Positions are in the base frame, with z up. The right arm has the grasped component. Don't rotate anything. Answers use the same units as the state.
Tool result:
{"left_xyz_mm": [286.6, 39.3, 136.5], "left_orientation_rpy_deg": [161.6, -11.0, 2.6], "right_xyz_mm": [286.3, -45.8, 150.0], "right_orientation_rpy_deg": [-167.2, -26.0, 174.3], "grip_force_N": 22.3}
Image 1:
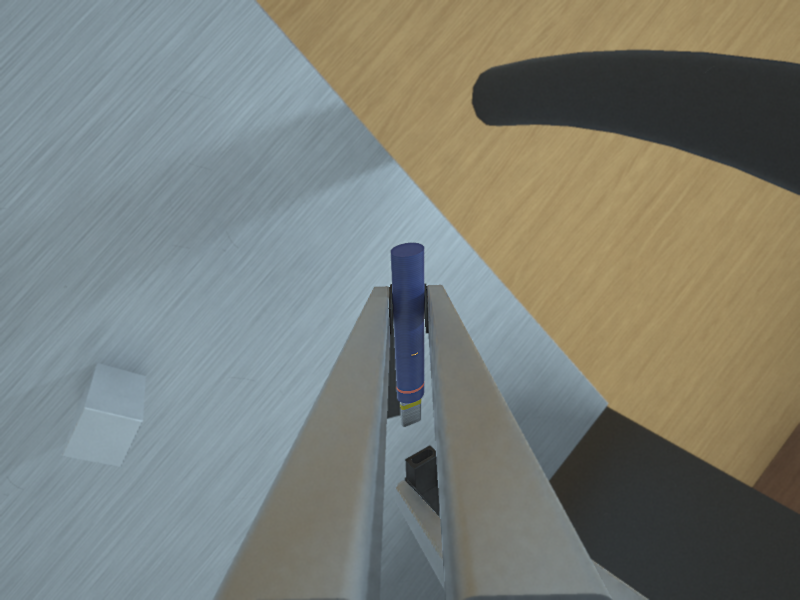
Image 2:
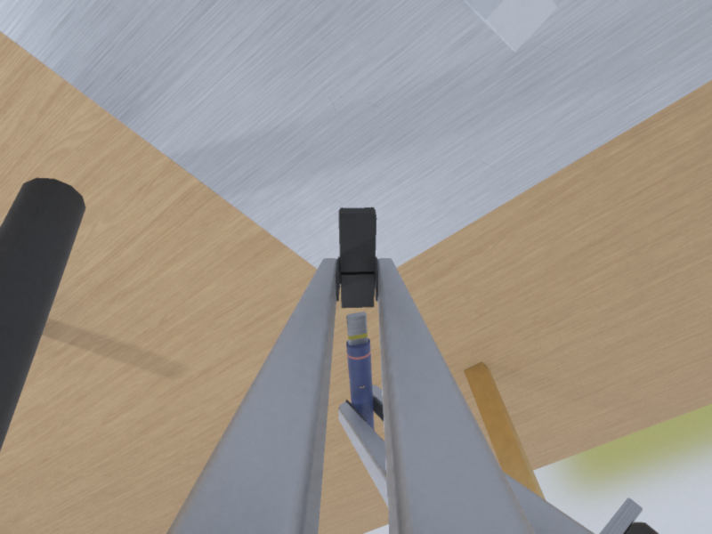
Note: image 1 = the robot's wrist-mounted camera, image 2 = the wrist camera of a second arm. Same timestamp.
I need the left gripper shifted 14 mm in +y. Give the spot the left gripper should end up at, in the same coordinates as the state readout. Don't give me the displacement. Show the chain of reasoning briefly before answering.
Now at [286.6, 39.3, 136.5]
Move by [0.0, 14.0, 0.0]
x: 286.6 + 0.0 = 286.6
y: 39.3 + 14.0 = 53.3
z: 136.5 + 0.0 = 136.5
So: [286.6, 53.3, 136.5]
